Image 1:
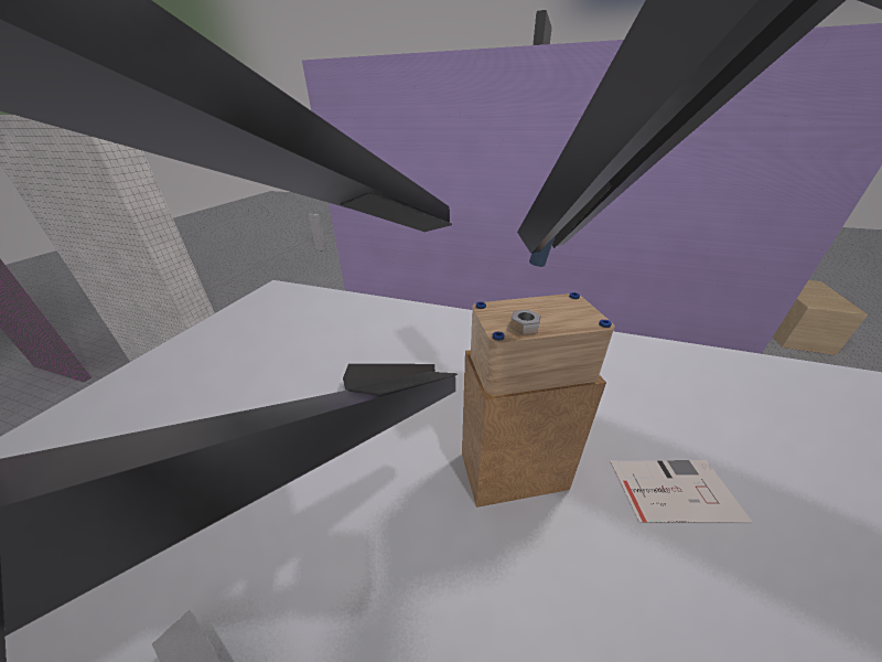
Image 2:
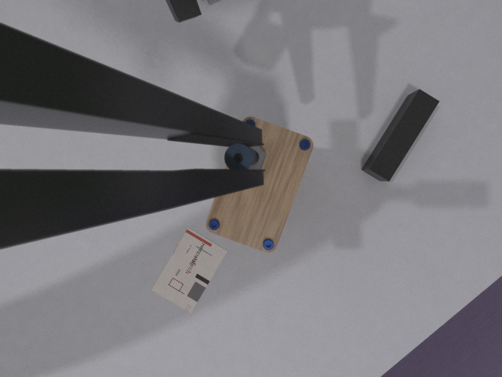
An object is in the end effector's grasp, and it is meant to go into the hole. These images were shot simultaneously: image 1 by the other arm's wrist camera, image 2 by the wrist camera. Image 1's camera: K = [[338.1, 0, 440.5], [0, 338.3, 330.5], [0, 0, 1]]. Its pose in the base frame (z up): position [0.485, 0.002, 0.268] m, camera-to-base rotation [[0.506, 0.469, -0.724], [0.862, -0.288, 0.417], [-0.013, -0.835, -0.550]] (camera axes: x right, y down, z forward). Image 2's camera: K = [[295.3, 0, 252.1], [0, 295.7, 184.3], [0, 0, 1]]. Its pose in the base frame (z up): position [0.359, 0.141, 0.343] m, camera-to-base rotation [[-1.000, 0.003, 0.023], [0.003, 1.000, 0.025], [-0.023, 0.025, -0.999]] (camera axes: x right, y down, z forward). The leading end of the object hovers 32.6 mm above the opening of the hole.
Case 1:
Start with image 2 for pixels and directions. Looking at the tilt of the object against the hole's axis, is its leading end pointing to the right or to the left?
right

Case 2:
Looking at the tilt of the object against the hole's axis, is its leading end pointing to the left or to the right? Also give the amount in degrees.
right, 6°

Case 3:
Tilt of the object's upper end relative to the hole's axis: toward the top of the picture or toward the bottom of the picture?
down

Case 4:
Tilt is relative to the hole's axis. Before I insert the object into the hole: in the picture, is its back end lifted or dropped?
Dropped

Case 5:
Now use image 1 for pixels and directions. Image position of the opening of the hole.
(526, 316)

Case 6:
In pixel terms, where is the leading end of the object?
(537, 263)

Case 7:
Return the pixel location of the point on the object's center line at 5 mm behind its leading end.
(539, 254)

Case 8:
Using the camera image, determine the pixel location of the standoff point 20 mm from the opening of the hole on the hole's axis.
(530, 285)

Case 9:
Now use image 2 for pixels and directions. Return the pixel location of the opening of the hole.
(251, 157)

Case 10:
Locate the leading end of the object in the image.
(247, 155)

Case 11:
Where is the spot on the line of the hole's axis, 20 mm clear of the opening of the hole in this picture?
(250, 154)

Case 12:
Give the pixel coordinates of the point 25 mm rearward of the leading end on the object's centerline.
(238, 157)

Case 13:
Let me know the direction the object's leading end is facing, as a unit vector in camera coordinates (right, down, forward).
[0.13, -0.14, 0.98]

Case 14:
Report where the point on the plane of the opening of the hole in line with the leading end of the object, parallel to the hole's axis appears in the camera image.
(249, 159)

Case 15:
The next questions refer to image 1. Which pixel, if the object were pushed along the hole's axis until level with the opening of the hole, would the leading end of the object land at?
(529, 316)

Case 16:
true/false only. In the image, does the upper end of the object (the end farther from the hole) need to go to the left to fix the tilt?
true
